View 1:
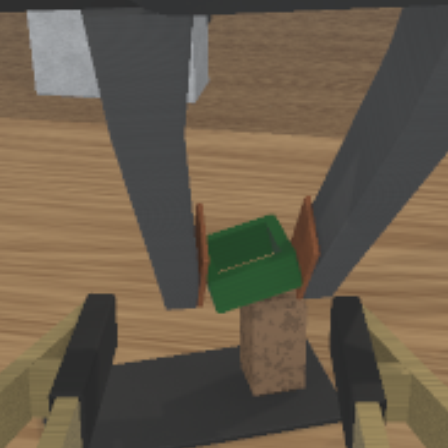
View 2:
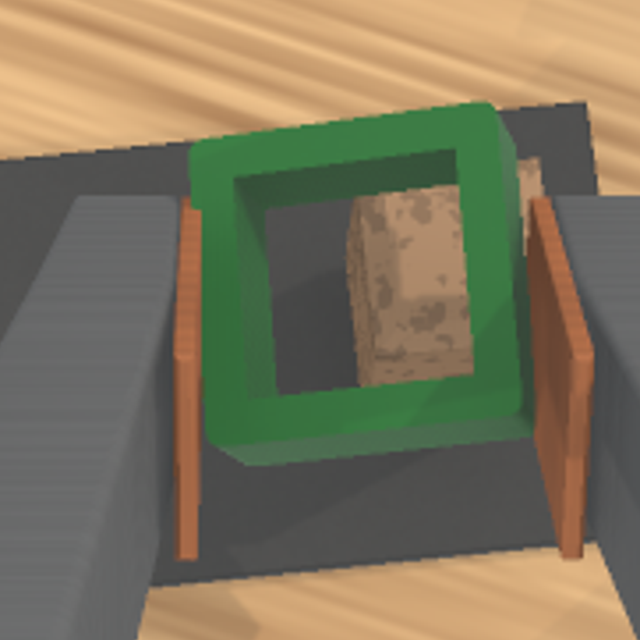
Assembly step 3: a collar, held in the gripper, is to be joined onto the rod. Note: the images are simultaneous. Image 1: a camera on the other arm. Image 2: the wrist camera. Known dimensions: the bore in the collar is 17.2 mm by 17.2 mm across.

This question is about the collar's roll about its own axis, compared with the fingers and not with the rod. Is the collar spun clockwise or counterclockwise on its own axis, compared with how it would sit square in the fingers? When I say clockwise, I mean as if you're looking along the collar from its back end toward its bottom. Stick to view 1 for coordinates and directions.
Counterclockwise

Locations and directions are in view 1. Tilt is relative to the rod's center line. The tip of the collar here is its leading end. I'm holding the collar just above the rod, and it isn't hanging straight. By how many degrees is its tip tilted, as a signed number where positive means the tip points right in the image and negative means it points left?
13°

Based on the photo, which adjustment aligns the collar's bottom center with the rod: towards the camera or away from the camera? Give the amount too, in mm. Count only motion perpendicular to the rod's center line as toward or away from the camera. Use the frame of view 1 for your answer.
7.1 mm away

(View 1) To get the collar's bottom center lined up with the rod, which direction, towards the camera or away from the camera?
Away

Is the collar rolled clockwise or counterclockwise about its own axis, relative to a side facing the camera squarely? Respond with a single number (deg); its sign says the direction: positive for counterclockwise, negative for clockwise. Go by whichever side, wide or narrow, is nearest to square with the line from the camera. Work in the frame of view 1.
5

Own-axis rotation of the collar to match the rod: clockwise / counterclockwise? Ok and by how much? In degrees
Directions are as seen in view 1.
2° counterclockwise

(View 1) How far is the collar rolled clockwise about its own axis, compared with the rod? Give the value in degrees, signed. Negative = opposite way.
2

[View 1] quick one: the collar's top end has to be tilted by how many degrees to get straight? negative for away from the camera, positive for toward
-3°

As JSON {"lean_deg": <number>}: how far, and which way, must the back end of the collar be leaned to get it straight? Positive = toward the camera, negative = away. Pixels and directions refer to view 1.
{"lean_deg": -3}
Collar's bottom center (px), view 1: (251, 278)
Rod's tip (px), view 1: (273, 288)
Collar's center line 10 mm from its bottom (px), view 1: (242, 247)
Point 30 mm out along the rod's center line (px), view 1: (274, 191)
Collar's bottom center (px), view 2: (377, 302)
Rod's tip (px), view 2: (460, 250)
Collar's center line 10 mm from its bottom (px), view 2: (352, 274)
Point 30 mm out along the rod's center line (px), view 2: (491, 149)
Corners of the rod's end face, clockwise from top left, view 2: (383, 191), (519, 177), (537, 311), (399, 325)
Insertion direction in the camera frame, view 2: [0.01, 0.21, 0.98]
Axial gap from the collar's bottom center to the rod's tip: 7.6 mm
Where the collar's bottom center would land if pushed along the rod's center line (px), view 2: (373, 322)
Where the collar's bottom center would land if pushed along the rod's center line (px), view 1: (251, 302)
